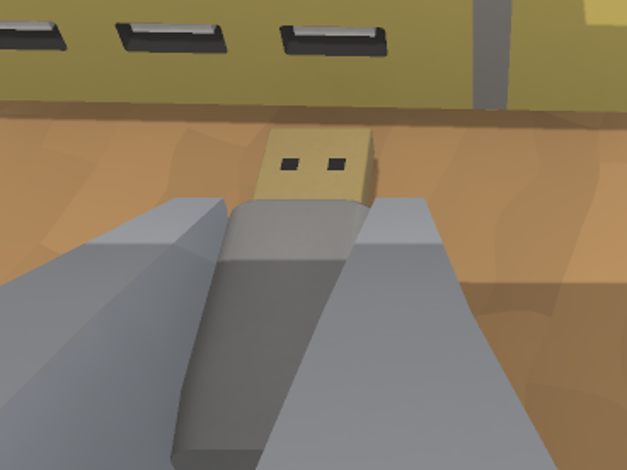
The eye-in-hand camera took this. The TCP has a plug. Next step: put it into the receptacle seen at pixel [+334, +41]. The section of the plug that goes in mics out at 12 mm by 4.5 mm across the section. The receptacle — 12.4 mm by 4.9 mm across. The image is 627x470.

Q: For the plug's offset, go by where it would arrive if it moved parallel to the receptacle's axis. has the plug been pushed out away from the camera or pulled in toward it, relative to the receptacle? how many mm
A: pushed out away from the camera, 8.5 mm
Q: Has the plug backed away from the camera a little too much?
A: Yes
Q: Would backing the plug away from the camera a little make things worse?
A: Yes
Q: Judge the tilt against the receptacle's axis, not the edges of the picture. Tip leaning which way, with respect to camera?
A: Away from the camera.
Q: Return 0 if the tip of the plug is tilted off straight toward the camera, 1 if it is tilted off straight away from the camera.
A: 1
